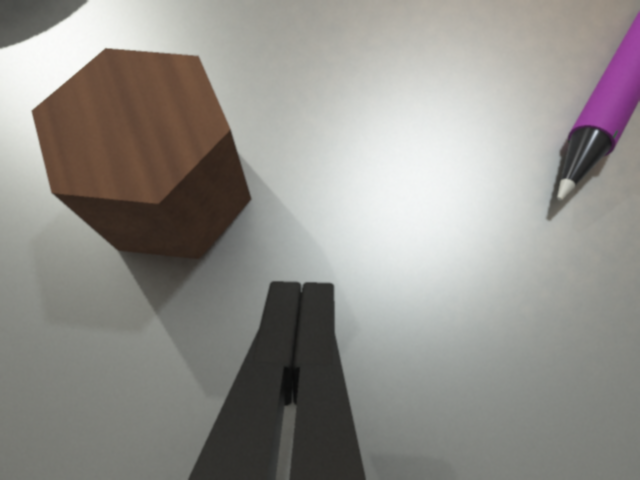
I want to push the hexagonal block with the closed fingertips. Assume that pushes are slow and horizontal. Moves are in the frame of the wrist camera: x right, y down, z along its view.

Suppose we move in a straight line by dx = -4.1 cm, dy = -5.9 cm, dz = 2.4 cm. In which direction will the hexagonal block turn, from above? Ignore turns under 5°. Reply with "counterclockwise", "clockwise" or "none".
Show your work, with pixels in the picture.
The push goes from (302, 299) to (179, 106).
In the picture, it goes mostly up.
The center of mass is at (155, 160). Projected to the push's height, it's at (141, 137).
The push's line passes right of the center of mass.
Pushing up, right of the center of mass, turns it counterclockwise.
Answer: counterclockwise

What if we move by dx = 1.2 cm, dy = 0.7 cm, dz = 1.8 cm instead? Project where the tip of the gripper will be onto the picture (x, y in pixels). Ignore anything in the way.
(342, 313)

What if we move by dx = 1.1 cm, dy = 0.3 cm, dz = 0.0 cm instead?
(343, 311)

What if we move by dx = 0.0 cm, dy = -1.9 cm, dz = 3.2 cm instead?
(305, 232)

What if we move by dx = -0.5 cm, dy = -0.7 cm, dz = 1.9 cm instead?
(288, 269)
